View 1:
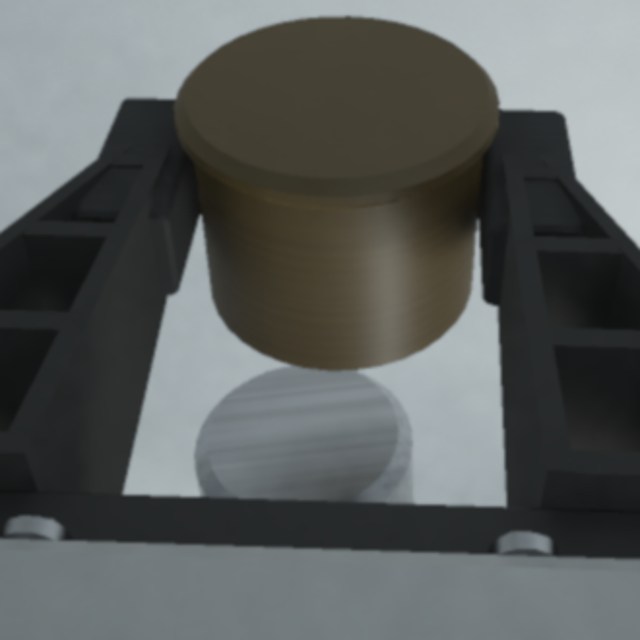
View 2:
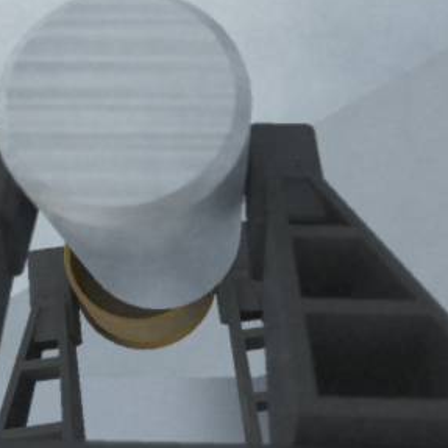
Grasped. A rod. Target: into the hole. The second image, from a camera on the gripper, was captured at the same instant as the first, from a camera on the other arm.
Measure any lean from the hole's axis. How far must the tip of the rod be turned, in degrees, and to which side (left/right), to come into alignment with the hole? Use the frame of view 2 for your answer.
2 degrees, left
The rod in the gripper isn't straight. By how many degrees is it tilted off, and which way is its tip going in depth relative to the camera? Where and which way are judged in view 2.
2°, tip away from the camera
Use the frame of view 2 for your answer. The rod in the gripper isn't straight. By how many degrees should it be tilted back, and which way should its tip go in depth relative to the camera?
2°, tip toward the camera
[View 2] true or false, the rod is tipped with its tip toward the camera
false
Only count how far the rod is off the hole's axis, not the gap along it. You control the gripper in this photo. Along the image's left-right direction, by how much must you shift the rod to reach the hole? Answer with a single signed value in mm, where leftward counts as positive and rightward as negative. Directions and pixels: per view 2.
+5 mm
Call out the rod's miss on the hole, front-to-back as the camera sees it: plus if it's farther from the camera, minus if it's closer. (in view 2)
-5 mm
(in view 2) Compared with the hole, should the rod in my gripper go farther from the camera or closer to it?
It should go farther from the camera.
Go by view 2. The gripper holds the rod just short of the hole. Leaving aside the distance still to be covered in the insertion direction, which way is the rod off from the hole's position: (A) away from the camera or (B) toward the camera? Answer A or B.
B
